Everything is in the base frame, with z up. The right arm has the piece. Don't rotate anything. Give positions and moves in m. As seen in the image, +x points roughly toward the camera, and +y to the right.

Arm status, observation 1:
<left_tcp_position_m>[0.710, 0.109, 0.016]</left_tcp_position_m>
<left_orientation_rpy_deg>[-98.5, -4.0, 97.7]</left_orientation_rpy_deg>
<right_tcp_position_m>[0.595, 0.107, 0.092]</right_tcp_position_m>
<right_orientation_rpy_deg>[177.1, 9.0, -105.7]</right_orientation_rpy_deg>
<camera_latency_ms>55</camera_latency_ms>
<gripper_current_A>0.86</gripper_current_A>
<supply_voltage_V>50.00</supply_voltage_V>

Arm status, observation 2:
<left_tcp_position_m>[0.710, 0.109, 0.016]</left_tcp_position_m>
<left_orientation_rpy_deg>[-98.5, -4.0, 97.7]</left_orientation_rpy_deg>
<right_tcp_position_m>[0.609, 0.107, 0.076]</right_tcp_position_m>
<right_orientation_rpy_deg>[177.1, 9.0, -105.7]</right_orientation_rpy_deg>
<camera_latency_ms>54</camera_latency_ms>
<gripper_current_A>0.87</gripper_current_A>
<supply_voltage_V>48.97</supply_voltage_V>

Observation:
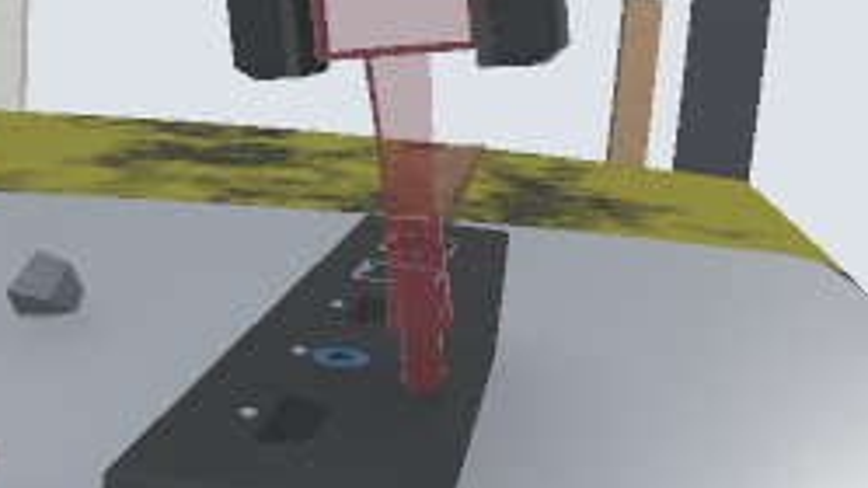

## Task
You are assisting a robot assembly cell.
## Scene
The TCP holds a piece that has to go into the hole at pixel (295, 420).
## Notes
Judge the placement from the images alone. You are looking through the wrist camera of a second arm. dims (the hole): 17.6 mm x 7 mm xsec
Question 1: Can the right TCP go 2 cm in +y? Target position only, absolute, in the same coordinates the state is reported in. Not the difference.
[0.609, 0.127, 0.076]
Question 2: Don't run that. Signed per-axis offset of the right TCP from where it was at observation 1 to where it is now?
[0.014, 0.000, -0.016]
